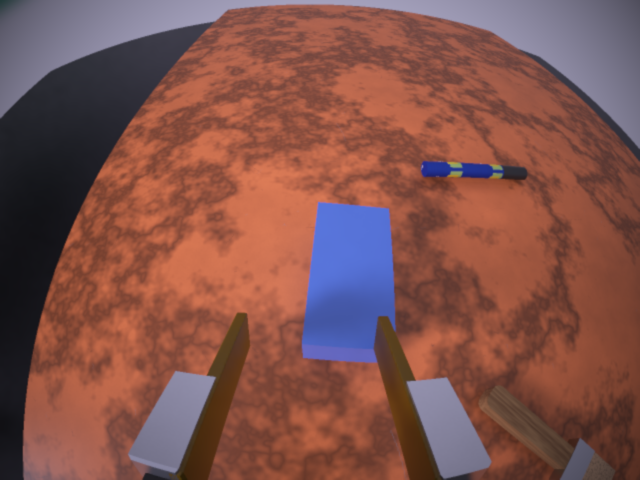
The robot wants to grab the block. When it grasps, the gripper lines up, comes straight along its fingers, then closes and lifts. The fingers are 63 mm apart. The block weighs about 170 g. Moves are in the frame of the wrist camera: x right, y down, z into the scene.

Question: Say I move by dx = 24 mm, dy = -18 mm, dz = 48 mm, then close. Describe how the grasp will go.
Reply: It's held firmly, and lifts cleanly.
